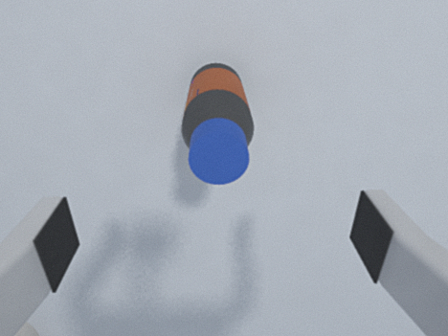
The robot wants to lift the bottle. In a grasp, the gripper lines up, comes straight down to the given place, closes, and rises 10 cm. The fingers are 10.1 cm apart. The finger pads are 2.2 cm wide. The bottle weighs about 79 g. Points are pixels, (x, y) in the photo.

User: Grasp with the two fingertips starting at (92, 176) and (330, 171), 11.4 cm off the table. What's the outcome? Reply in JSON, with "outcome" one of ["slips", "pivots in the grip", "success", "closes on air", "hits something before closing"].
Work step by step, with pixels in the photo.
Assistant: Way in: clear.
Between the pads: nothing. They close 1.1 cm short of it.
Answer: {"outcome": "closes on air"}
